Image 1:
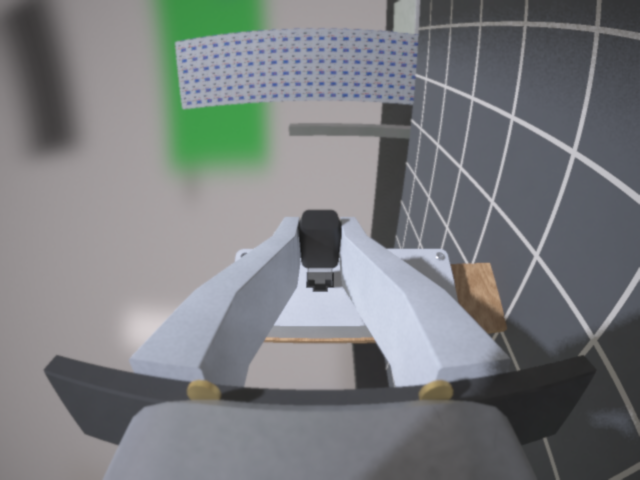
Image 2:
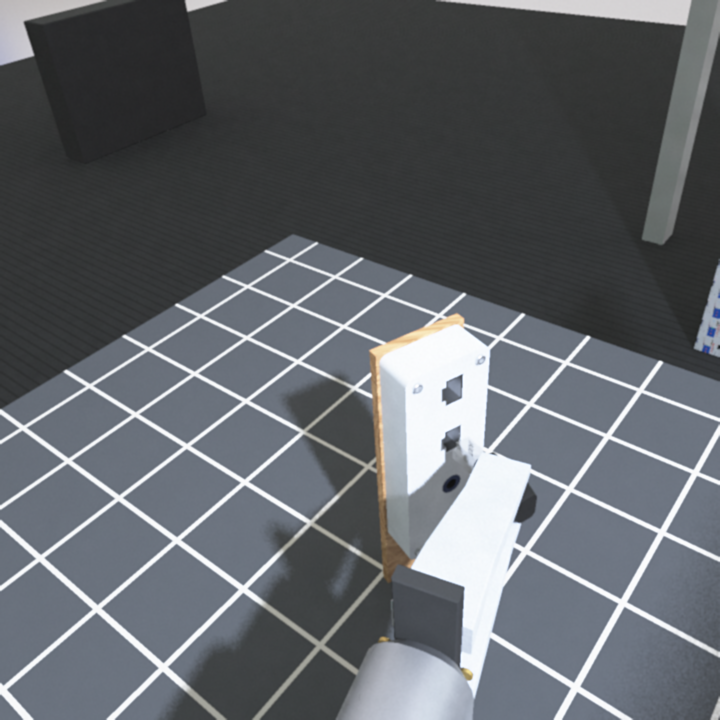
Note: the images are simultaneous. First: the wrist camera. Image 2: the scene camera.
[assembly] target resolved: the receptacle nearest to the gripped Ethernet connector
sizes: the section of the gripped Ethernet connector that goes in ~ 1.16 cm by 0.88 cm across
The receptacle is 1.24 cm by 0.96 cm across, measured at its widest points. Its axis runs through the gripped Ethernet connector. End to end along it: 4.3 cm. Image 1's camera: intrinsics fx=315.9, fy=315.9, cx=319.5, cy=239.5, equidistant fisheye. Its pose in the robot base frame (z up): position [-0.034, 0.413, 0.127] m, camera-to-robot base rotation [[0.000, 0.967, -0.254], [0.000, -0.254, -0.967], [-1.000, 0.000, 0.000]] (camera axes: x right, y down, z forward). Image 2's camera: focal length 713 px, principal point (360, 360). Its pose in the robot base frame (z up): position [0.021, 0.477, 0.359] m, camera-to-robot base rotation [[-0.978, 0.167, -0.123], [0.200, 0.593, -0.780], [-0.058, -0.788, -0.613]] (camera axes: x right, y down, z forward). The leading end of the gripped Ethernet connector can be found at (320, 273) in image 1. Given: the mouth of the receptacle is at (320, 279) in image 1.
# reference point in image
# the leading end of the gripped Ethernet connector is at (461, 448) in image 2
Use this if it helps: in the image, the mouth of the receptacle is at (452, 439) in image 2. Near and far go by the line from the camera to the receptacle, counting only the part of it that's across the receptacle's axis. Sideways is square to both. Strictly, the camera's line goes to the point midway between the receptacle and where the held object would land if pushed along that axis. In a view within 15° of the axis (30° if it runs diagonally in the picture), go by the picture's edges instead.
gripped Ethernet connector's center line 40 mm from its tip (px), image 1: (320, 224)
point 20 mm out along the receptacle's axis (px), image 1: (320, 259)
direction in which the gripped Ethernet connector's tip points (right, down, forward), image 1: [0.00, 0.57, 0.82]
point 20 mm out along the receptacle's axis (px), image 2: (480, 465)
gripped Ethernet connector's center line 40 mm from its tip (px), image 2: (522, 504)
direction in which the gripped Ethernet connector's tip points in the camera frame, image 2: [-0.52, -0.50, 0.69]
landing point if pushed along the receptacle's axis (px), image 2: (452, 439)
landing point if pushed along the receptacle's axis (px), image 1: (320, 280)
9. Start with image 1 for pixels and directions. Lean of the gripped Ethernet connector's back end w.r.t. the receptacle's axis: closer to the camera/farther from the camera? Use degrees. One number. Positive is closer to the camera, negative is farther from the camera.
0
